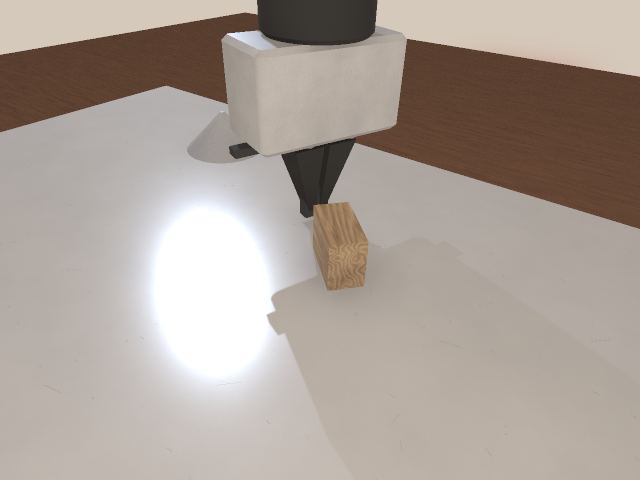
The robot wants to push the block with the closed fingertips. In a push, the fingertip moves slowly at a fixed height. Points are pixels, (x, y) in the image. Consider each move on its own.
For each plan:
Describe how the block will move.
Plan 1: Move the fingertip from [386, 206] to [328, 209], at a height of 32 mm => It slides, and turns counterclockwise by about 40° (seen from above).
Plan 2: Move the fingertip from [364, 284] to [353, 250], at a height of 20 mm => It slides, and turns counterclockwise by about 20° (seen from above).
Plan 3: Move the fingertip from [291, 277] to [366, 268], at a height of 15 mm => It slides, and turns counterclockwise by about 60° (seen from above).
